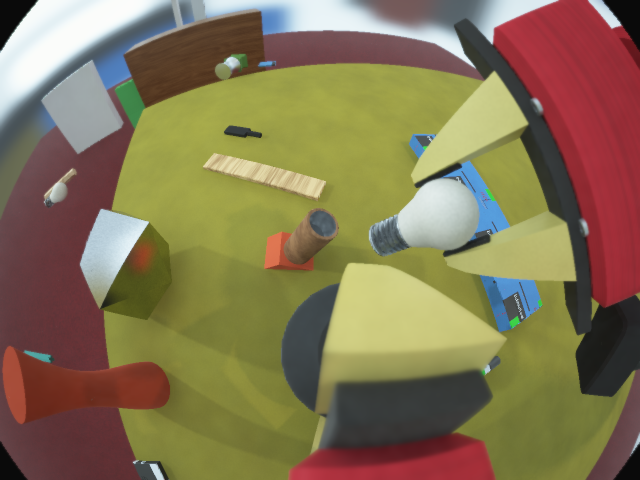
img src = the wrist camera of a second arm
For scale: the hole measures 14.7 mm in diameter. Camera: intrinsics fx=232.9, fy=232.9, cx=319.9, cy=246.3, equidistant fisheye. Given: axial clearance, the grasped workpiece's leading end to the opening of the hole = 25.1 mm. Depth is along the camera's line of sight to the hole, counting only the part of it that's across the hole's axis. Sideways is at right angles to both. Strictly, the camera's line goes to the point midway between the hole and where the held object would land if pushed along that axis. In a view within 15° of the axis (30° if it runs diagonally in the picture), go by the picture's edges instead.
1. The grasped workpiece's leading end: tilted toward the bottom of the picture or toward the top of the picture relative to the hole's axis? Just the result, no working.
up
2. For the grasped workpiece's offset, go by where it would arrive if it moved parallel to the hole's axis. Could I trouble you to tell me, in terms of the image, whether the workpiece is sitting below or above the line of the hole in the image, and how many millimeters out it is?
Below, 22 mm
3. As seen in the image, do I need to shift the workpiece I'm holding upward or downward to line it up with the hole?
upward
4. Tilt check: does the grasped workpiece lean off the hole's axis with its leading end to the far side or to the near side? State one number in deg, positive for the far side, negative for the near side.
-9
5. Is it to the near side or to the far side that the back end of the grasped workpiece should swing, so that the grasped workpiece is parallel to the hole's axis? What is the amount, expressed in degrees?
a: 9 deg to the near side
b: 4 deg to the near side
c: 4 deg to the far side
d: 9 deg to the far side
a
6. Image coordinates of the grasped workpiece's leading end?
(378, 240)
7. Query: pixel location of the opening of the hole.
(323, 223)
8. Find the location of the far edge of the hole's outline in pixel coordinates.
(332, 216)
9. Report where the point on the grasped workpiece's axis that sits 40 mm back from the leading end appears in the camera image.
(472, 203)
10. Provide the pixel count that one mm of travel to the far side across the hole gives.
1.6
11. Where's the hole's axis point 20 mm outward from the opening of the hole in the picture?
(343, 201)
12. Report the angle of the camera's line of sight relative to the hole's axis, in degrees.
40 deg
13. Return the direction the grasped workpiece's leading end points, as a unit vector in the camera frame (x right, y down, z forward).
[-0.65, 0.29, 0.70]
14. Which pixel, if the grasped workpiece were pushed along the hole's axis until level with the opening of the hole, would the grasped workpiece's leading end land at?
(346, 261)
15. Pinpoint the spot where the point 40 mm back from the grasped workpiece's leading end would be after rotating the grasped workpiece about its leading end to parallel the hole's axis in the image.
(457, 186)
